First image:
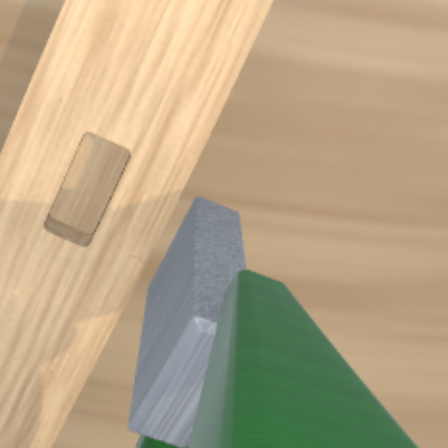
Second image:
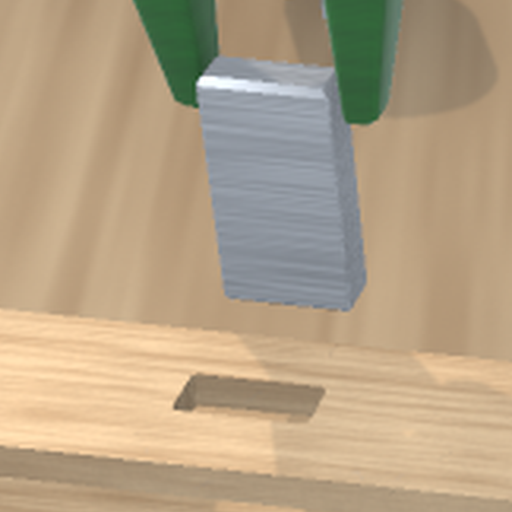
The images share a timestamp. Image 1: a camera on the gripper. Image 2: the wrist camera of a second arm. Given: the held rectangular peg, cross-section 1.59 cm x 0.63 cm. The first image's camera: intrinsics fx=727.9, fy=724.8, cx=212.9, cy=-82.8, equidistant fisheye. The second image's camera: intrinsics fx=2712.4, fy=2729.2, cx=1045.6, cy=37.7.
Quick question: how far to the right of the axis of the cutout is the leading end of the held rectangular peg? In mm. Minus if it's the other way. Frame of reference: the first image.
15
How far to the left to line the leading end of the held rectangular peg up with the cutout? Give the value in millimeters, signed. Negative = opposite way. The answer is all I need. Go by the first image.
15
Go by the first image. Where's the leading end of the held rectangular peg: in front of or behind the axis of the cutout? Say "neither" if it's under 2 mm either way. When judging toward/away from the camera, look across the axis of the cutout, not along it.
Behind
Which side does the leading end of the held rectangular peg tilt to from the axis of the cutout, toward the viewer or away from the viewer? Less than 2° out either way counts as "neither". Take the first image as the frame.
neither
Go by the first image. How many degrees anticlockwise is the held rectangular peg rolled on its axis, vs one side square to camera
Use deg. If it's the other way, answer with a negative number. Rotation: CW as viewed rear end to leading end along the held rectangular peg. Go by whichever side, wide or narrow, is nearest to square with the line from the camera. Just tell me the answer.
-23
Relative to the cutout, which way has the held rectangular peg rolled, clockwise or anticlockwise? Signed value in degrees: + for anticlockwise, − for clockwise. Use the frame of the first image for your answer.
-1
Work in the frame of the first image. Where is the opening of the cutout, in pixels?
[86, 191]
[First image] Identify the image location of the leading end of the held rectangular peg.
[193, 250]
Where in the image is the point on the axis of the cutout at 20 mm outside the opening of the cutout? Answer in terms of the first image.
[58, 256]
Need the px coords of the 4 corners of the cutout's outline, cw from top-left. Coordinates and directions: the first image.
[85, 129], [133, 150], [87, 249], [41, 228]
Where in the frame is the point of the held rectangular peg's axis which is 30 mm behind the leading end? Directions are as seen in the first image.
[189, 383]
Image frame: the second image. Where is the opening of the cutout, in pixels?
[249, 398]
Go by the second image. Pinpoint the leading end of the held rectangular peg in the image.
[296, 294]
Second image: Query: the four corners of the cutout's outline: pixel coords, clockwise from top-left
[192, 373], [328, 387], [308, 424], [170, 409]
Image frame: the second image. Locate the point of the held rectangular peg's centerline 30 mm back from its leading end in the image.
[271, 82]
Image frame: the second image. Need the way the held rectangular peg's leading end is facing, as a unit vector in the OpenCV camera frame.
[-0.04, 0.86, 0.51]
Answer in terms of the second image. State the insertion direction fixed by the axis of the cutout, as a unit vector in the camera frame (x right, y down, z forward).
[-0.04, 0.86, 0.51]
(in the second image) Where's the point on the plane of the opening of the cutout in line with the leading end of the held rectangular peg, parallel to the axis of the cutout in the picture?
[299, 317]
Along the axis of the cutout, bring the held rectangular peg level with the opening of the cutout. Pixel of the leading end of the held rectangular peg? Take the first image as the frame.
[193, 238]
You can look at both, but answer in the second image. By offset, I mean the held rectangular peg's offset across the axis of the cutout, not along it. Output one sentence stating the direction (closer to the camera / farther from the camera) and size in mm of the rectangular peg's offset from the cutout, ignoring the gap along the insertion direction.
The rectangular peg is 14 mm farther from the camera.
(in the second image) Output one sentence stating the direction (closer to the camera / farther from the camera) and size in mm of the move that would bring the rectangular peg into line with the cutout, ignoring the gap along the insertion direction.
Move it 14 mm closer to the camera.
